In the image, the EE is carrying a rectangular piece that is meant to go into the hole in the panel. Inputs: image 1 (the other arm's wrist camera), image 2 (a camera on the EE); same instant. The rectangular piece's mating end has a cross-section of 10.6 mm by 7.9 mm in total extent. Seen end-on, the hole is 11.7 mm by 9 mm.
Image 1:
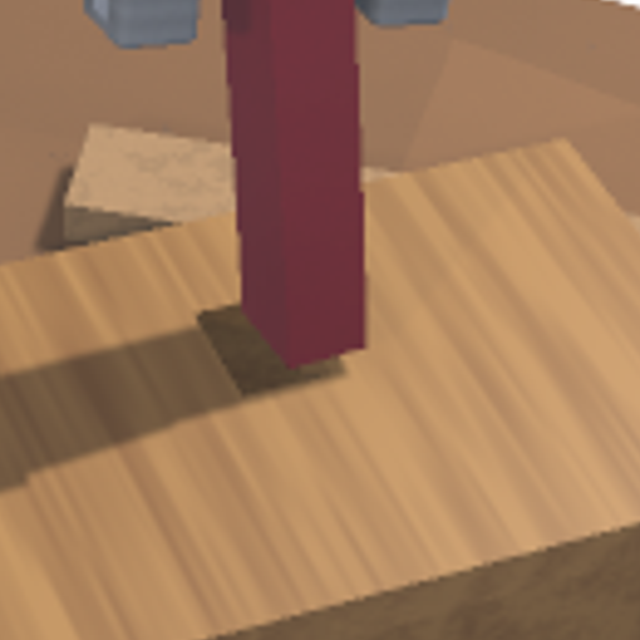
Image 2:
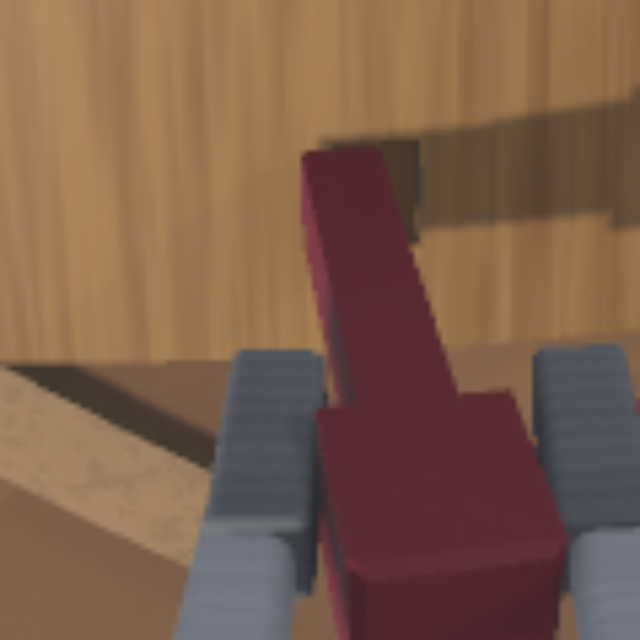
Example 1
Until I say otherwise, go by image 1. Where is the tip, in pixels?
[304, 329]
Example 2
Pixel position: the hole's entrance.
[262, 343]
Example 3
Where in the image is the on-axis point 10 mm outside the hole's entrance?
[269, 262]
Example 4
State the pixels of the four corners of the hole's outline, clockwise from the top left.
[193, 313], [281, 293], [332, 374], [242, 396]
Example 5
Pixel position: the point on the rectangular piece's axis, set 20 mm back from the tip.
[295, 140]
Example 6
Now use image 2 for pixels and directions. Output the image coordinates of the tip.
[340, 194]
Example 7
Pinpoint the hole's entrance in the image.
[377, 194]
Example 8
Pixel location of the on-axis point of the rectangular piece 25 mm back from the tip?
[379, 343]
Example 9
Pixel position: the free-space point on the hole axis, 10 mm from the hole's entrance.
[389, 231]
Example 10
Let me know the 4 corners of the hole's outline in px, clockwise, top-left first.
[331, 143], [420, 139], [421, 244], [334, 249]
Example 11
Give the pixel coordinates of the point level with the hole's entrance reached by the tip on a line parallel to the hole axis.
[339, 189]
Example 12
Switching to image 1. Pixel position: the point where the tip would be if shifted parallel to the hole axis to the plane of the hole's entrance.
[303, 340]
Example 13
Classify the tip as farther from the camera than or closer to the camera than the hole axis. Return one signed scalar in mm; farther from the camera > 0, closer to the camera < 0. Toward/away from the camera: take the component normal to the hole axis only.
1.1
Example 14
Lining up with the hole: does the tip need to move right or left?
left
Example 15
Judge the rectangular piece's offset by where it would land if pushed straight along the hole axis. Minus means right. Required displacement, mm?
3.7 mm
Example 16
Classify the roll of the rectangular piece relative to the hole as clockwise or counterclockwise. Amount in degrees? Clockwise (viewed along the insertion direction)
1° counterclockwise
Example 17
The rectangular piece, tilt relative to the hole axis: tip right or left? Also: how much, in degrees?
7° right
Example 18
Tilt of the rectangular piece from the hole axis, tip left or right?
right
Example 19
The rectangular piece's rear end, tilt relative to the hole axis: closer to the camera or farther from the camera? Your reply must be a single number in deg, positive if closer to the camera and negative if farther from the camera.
-9
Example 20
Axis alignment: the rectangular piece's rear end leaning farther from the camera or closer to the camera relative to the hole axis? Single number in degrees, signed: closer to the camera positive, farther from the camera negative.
-9
